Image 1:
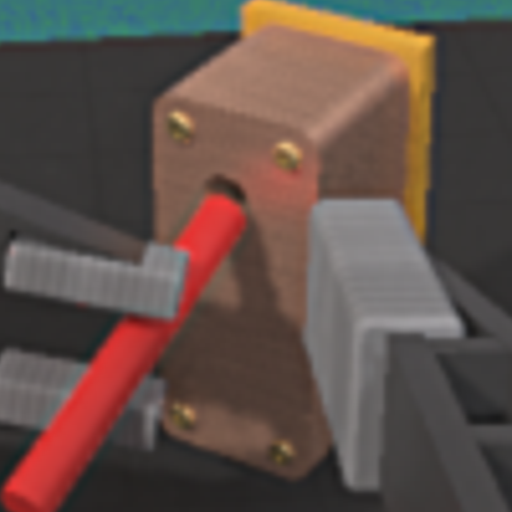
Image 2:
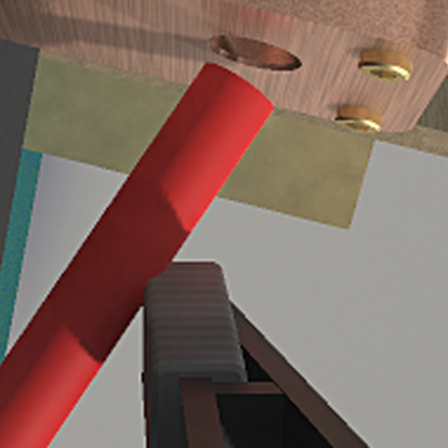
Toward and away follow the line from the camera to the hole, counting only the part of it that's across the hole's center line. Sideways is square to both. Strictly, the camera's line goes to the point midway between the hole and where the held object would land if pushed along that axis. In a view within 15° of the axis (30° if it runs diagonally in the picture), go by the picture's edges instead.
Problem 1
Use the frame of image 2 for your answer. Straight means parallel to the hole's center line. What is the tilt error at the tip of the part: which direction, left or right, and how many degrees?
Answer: Right, 19°
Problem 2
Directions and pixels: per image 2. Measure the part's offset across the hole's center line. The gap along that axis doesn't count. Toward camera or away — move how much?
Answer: 1.9 mm toward the camera.
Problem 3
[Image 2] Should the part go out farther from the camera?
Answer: No
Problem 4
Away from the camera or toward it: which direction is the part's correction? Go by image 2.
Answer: Toward the camera.
